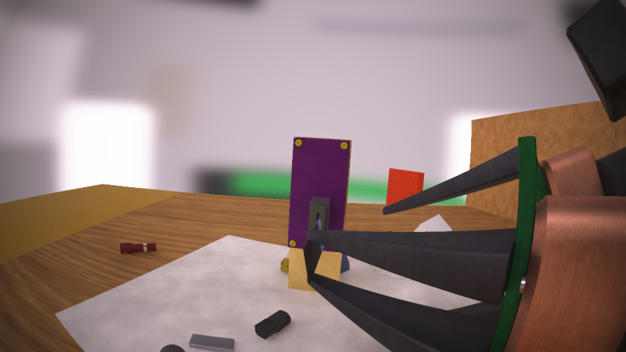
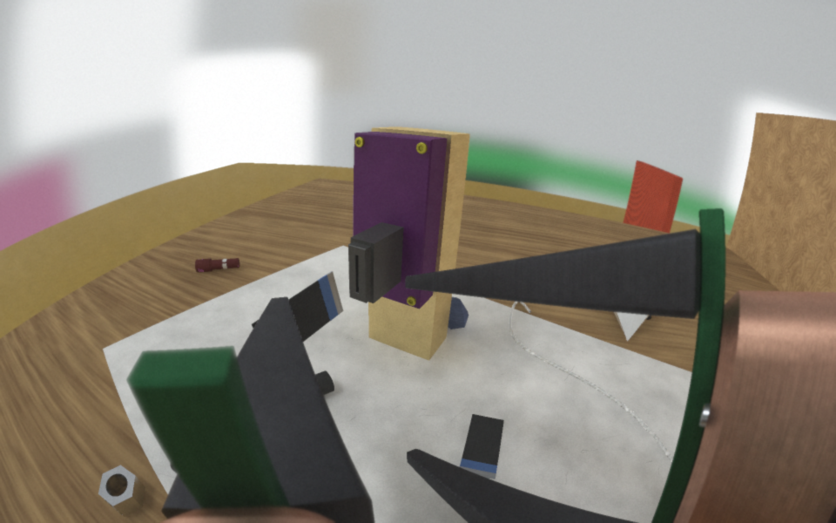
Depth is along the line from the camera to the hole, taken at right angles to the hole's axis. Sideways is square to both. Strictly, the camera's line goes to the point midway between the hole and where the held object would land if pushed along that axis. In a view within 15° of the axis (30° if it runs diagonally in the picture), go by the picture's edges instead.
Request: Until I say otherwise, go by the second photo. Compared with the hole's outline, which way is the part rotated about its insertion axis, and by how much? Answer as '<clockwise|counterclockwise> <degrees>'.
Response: counterclockwise 10

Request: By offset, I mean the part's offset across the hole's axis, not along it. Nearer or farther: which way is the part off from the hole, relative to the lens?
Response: Nearer

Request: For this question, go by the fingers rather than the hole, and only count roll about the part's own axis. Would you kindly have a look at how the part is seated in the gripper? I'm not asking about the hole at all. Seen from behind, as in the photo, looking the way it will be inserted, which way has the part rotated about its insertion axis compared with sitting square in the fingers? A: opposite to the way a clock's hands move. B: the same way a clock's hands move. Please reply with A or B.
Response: A

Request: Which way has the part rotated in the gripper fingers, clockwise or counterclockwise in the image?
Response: Counterclockwise

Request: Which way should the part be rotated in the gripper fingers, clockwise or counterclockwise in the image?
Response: Clockwise

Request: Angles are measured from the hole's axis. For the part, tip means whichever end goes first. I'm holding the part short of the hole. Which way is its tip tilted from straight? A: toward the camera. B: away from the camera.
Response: A

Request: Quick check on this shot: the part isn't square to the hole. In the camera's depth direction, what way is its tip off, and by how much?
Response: Toward the camera, 7°
